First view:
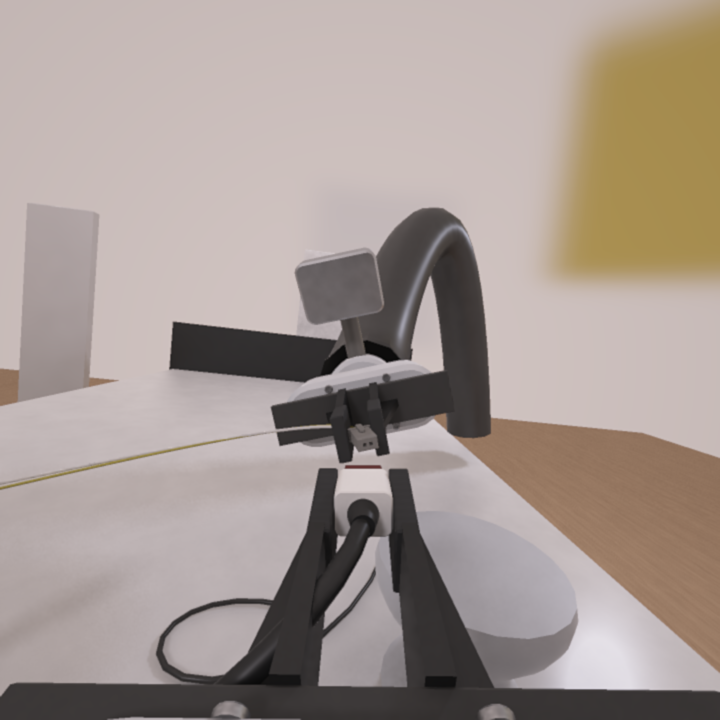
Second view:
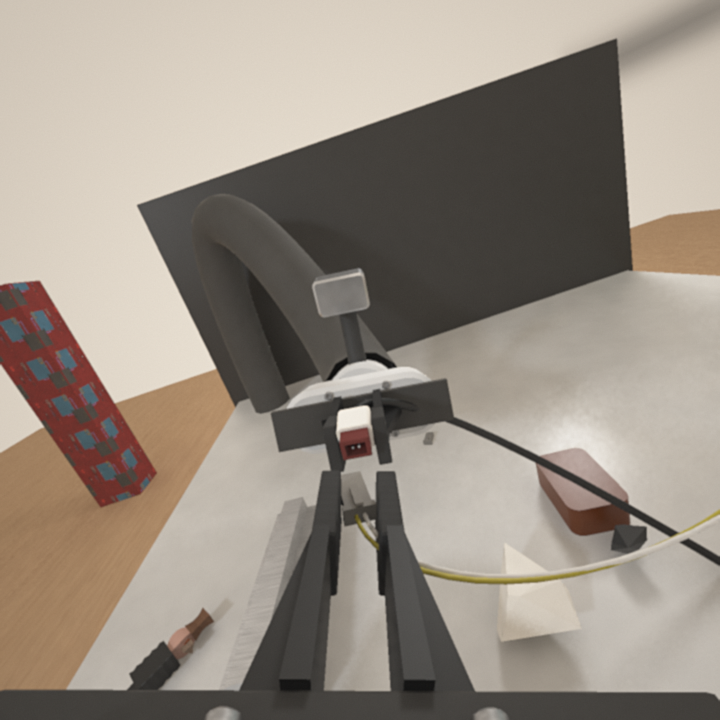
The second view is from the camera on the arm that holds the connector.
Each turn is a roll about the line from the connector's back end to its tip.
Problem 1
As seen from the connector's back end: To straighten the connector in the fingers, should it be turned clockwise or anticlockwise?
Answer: clockwise
